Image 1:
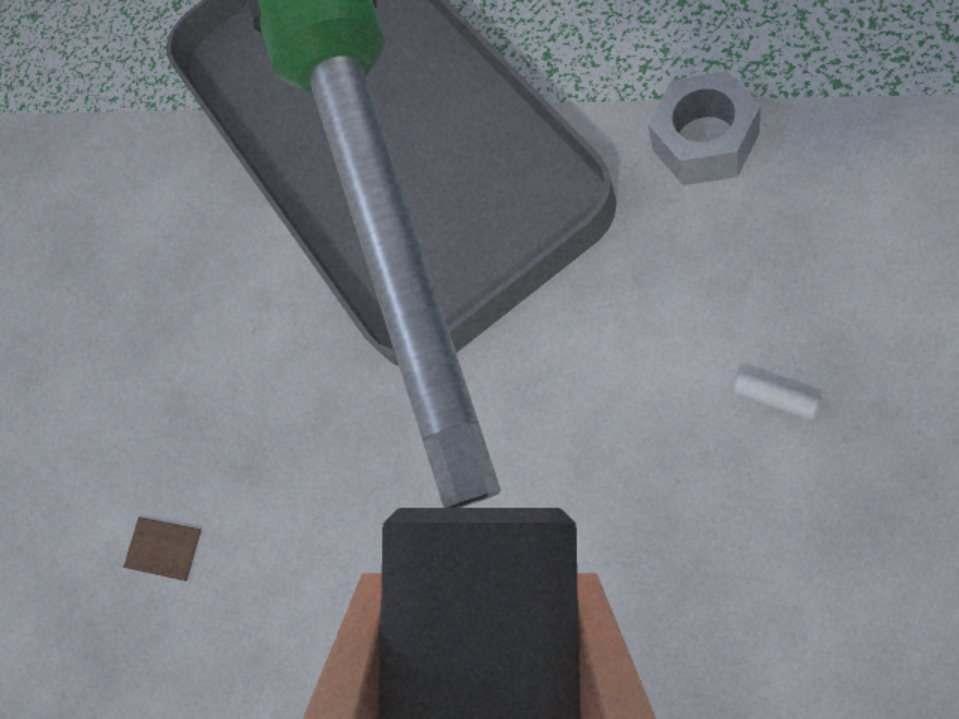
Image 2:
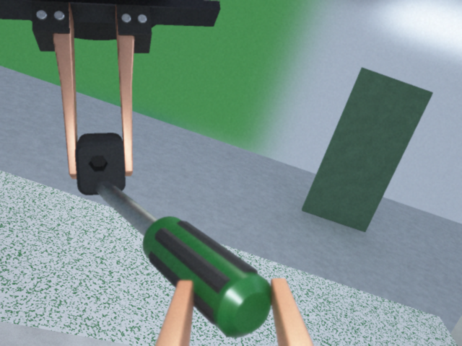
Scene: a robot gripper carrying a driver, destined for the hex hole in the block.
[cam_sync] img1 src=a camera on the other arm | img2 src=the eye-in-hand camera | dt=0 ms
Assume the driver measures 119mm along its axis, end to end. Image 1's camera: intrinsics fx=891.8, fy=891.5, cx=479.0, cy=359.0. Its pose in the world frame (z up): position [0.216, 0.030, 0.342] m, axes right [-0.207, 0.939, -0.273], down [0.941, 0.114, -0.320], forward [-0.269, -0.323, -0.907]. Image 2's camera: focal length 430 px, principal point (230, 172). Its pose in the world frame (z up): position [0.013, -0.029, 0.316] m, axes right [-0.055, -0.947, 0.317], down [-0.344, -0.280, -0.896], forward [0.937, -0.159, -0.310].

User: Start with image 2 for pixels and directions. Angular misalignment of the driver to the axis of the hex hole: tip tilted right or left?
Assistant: left
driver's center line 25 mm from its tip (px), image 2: (121, 203)
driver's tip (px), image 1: (473, 502)
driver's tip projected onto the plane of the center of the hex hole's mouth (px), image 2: (103, 187)
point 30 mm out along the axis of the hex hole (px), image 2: (96, 181)
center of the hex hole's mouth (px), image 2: (98, 163)
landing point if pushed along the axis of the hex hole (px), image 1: (473, 512)
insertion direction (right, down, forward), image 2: [-0.26, -0.26, 0.93]
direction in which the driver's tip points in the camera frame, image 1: [0.31, 0.93, -0.18]
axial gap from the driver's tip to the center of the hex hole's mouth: 1 mm

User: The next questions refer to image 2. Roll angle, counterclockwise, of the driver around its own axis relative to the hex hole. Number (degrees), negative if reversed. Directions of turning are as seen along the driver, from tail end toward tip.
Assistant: 2.3
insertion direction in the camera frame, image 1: [0.00, 0.98, -0.19]
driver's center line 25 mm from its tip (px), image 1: (417, 328)

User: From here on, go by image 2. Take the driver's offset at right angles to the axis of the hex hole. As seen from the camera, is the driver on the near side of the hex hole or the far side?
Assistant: far
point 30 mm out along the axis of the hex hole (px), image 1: (486, 269)
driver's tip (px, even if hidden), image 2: (103, 187)
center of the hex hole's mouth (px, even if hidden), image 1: (487, 509)
